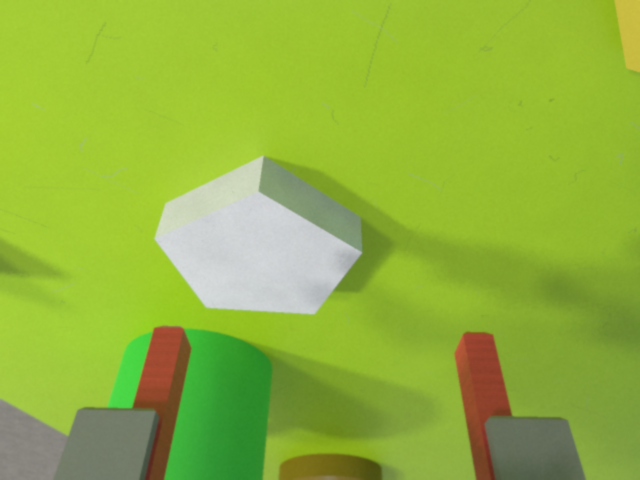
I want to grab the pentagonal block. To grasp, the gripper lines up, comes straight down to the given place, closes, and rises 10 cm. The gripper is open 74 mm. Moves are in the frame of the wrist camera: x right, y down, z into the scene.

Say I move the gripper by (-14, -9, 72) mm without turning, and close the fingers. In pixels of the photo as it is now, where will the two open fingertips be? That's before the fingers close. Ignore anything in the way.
(201, 279) and (376, 283)

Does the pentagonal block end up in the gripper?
Yes.

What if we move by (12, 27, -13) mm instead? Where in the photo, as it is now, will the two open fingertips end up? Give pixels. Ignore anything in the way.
(223, 451) and (521, 458)

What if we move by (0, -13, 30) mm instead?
(212, 277) and (432, 281)

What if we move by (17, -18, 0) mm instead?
(251, 269) and (520, 274)

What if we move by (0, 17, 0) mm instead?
(188, 394) and (457, 400)

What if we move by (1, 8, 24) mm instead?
(213, 345) and (441, 350)

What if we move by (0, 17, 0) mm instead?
(188, 395) and (457, 400)

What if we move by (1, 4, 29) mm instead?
(214, 330) and (436, 334)

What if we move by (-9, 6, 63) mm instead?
(208, 319) and (392, 323)
